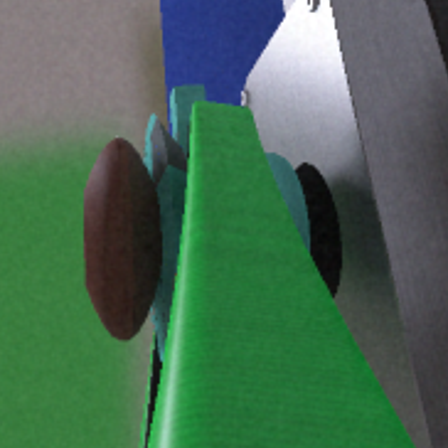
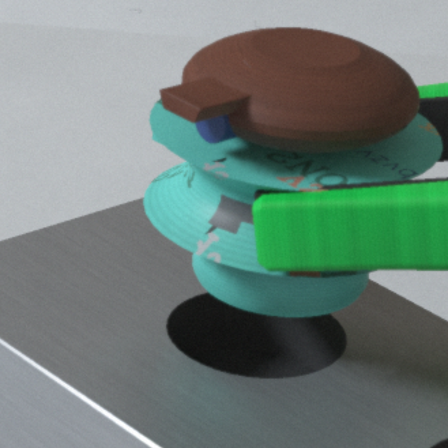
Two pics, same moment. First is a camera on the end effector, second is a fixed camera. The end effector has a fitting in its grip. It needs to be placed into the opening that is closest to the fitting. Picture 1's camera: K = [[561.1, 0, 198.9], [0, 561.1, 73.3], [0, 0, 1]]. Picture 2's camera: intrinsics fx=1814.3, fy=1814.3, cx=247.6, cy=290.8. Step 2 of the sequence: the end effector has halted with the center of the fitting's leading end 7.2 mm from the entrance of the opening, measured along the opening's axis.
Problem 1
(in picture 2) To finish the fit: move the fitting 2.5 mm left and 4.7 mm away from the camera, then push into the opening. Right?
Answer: Not yet. That move goes the wrong way. Shift the fitting 2.5 mm left and 4.7 mm toward the camera. Then guide it straight in.
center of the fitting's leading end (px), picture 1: [282, 223]
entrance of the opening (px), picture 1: [310, 232]
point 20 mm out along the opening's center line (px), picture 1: [211, 239]
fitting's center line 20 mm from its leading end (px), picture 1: [177, 230]
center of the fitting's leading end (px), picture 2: [279, 276]
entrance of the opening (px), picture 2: [256, 331]
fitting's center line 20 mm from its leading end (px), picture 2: [293, 153]
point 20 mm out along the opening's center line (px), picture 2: [269, 210]
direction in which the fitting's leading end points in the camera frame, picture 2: [-0.09, 0.88, 0.47]
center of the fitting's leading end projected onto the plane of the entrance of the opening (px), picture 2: [274, 318]
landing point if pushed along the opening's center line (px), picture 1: [319, 220]
